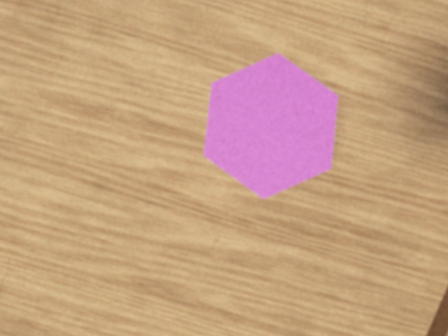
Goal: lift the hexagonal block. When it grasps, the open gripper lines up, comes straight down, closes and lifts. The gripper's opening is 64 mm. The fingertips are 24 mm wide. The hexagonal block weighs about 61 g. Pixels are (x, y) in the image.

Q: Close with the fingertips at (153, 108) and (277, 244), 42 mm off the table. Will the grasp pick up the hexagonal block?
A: No.
